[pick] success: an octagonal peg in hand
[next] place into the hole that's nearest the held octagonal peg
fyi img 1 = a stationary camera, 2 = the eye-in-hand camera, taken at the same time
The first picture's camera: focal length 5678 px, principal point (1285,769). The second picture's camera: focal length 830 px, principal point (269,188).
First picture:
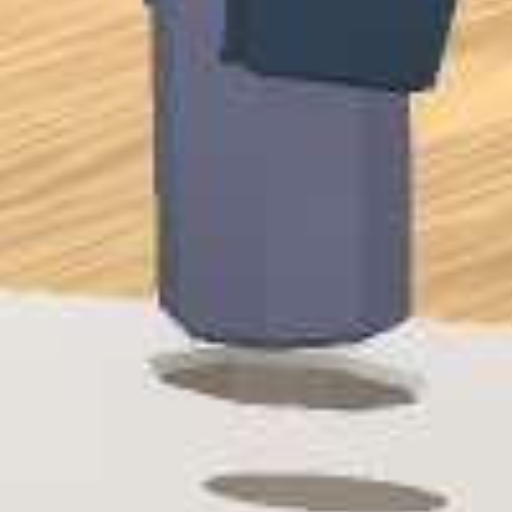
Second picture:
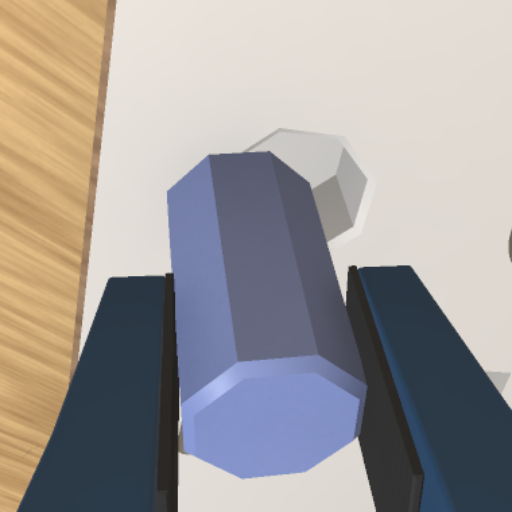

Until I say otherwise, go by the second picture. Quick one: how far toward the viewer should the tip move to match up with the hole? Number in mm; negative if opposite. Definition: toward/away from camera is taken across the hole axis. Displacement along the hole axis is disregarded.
-2.8

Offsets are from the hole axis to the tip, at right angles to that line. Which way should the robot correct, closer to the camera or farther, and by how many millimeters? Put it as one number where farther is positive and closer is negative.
+2.8 mm

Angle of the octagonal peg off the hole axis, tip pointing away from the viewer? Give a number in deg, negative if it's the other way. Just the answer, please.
-6

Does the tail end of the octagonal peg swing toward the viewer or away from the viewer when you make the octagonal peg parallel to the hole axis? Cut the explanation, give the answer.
Toward

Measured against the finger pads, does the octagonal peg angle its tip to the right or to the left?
Left

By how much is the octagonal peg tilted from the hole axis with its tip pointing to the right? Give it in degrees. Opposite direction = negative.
-1

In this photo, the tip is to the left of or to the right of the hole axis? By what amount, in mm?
Left, 7.4 mm

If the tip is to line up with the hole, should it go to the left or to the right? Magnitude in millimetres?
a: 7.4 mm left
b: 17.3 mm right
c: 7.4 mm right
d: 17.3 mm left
c
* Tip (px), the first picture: (285,322)
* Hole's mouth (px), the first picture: (290,378)
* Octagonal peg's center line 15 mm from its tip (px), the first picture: (282,129)
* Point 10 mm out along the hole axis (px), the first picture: (300,247)
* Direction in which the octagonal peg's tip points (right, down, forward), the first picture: [-0.04, 0.94, 0.33]
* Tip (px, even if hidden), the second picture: (237,204)
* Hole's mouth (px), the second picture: (295,200)
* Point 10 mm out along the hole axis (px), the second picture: (306,244)
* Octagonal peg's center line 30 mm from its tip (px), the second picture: (270,393)
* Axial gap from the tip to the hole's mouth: 2.6 mm
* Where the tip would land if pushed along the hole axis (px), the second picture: (236,193)
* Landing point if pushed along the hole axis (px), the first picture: (283,356)

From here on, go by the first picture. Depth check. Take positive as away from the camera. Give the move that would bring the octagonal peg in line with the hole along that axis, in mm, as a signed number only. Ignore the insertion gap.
-7.9

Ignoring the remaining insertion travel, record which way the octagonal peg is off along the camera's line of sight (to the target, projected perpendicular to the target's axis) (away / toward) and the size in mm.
Away, 7.9 mm

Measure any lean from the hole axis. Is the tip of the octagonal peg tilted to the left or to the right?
The tip is tilted to the right.

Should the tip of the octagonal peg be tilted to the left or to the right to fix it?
The tip should be tilted to the left.
